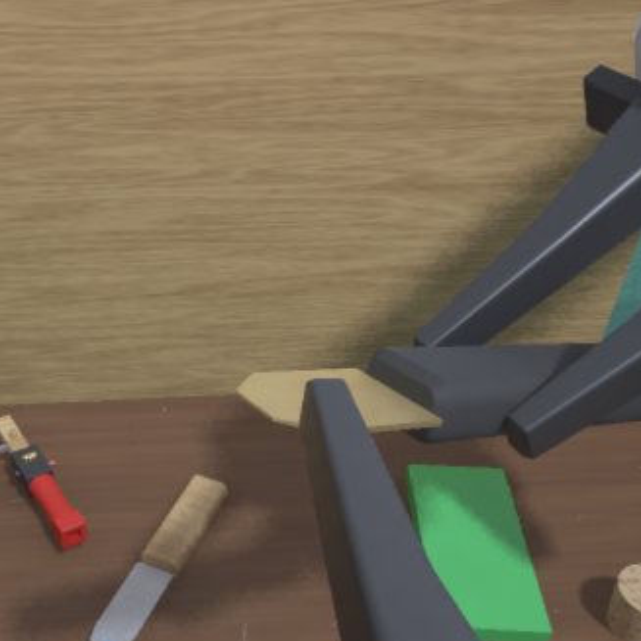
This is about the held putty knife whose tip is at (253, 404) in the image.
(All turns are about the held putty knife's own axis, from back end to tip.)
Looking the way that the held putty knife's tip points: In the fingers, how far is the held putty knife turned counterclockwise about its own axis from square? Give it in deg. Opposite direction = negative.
-11

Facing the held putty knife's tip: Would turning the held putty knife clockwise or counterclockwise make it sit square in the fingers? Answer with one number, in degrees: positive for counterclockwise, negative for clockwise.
-11

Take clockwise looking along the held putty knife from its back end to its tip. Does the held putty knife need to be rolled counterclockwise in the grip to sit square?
yes
